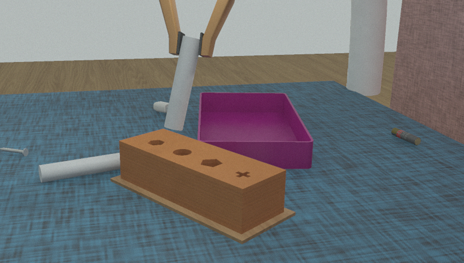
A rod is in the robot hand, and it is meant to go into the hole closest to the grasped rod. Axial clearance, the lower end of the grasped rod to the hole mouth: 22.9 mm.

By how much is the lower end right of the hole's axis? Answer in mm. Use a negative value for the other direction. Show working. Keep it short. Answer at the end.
Lower end at (173,128), hole at (182,152)
Gap along the axis ≈ 22.9 mm
Pushed straight in, it lands at (173,151)
Its miss has a component of 8.6 px left
Scale that way ≈ 1.06 px/mm
Offset = 8.6 / 1.06 = 8.1 mm
So: -8.1

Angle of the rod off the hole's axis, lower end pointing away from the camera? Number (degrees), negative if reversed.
-9

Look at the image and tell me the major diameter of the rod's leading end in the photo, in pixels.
19 px

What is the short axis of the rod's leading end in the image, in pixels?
3 px

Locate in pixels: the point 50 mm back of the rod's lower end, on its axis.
(184,75)

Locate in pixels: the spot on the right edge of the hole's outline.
(191,152)

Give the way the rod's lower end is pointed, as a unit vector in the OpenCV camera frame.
[-0.22, 0.97, 0.14]

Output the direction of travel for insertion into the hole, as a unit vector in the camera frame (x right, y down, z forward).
[-0.02, 0.95, 0.31]

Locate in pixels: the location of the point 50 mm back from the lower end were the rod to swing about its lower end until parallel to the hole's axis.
(172,75)
